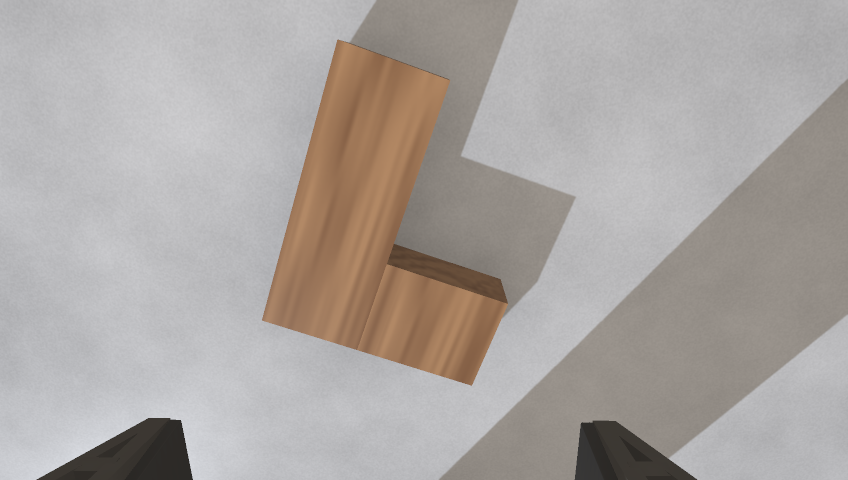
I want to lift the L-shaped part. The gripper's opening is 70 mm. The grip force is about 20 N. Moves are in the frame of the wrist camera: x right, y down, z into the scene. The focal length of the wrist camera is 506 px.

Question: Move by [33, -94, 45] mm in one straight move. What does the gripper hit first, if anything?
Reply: The L-shaped part
